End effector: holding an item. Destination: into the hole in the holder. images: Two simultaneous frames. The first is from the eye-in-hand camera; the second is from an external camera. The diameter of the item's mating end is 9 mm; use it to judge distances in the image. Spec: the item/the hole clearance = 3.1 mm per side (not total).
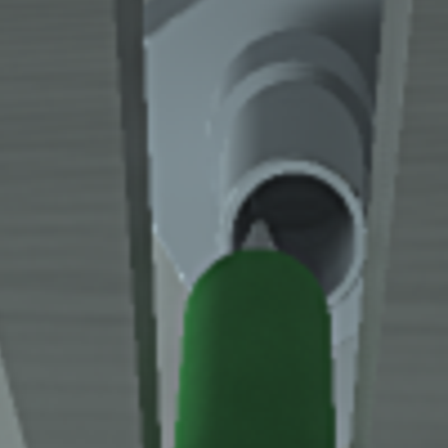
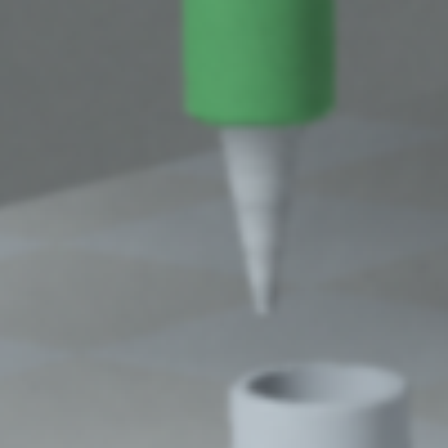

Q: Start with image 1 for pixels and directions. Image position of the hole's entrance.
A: (293, 243)
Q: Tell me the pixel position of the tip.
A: (259, 230)
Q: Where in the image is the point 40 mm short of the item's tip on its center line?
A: (256, 418)
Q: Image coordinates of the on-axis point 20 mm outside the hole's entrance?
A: (295, 325)
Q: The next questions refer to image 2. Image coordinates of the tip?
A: (265, 310)
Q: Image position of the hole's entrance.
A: (320, 384)
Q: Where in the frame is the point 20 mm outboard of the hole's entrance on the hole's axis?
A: (316, 200)
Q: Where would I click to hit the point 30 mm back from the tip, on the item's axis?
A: (259, 33)
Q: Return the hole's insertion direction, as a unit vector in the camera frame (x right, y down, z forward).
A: [0.07, 0.97, 0.22]
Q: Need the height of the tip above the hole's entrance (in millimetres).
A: 7.5 mm
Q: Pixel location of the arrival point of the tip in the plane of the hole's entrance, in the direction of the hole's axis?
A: (267, 378)
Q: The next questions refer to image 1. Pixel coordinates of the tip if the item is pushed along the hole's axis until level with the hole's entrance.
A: (259, 201)
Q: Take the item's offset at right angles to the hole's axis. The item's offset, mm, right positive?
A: -4.1 mm
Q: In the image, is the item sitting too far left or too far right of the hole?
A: Left
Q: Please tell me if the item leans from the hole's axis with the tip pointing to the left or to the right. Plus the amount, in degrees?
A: 0.0°
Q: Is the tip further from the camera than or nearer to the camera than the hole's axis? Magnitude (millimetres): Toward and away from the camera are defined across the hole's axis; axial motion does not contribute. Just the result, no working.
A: Nearer, 4.6 mm
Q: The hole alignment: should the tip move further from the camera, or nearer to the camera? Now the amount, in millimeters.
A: Further, 4.6 mm
